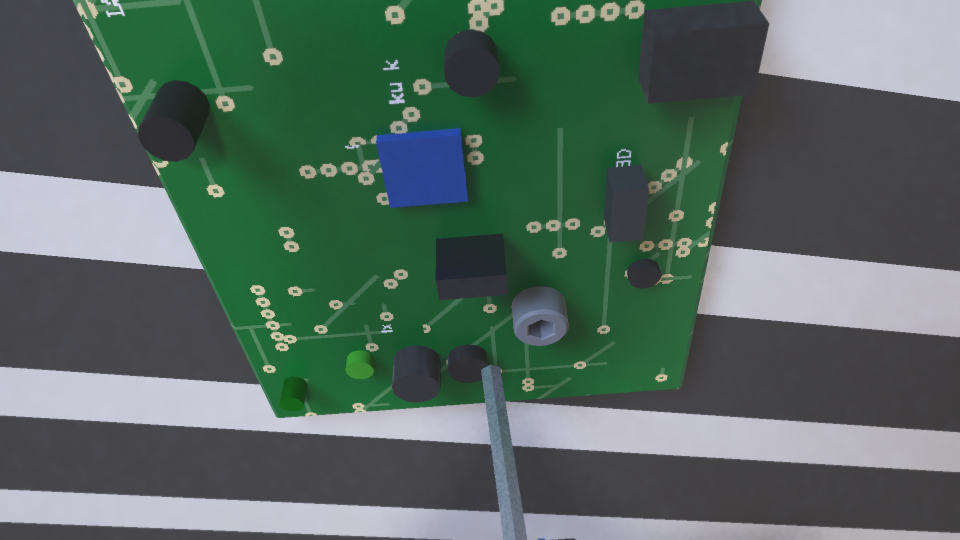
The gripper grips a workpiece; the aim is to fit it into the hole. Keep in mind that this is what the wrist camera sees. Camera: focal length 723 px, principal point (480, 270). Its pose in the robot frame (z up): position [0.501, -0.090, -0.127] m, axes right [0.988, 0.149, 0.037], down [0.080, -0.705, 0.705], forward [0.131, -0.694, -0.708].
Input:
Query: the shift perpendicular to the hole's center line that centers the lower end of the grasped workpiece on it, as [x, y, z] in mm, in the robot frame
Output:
[5.8, 7.4, 0.0]

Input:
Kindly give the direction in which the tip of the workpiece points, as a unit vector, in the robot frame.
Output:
[-0.05, -0.08, -1.00]

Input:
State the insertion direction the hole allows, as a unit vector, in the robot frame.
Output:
[0.00, 0.00, -1.00]

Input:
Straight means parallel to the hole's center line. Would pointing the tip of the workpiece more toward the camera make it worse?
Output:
No
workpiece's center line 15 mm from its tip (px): (504, 462)

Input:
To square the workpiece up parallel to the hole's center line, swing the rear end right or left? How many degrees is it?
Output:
4° left
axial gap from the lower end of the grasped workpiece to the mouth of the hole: 1.7 mm
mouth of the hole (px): (541, 330)

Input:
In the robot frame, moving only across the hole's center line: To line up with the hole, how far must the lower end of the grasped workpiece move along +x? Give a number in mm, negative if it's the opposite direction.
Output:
5.8

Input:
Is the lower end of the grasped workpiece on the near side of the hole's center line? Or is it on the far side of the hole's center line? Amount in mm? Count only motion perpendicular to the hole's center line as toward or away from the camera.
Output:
5.8 mm to the far side
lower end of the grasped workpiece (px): (490, 371)
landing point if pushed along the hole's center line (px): (490, 361)
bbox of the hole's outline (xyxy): [528, 321, 554, 339]
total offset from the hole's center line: 9.4 mm
